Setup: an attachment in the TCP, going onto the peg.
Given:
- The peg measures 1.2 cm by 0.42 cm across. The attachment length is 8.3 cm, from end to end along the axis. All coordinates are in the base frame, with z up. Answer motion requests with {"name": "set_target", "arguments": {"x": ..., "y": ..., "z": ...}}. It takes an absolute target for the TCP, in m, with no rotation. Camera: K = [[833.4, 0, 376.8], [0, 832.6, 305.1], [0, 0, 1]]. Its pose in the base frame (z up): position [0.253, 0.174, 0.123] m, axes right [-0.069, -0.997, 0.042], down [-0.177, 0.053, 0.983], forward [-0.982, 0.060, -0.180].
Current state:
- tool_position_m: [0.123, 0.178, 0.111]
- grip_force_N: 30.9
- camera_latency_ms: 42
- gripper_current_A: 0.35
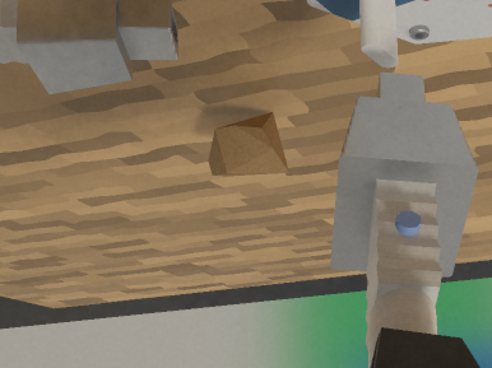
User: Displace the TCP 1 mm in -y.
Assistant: {"name": "set_target", "arguments": {"x": 0.123, "y": 0.177, "z": 0.111}}

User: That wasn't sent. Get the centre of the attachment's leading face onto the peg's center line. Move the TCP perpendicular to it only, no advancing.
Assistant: {"name": "set_target", "arguments": {"x": 0.122, "y": 0.181, "z": 0.111}}
